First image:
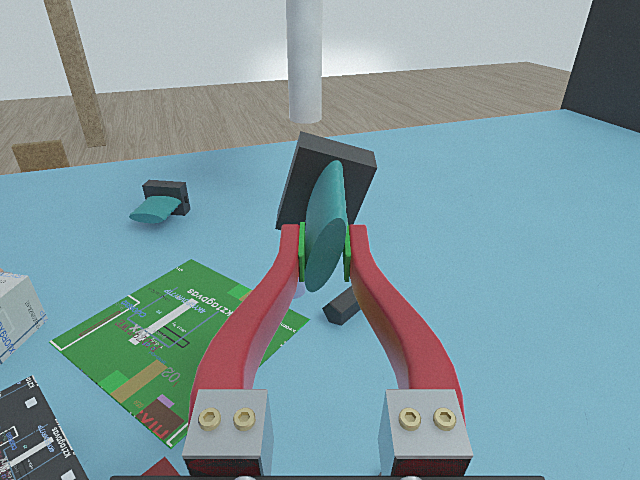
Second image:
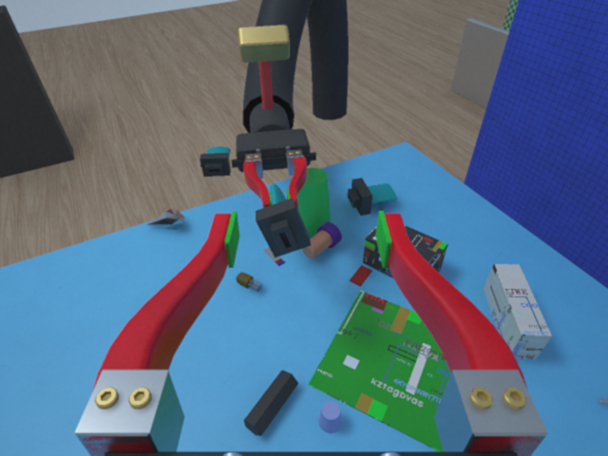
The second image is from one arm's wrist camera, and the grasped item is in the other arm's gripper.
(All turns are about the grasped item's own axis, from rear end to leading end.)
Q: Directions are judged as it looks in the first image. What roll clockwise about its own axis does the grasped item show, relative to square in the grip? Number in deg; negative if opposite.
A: 16.6

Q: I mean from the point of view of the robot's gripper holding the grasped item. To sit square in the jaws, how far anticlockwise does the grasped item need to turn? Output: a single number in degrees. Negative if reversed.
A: 16.6

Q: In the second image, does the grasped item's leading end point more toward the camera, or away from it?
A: toward
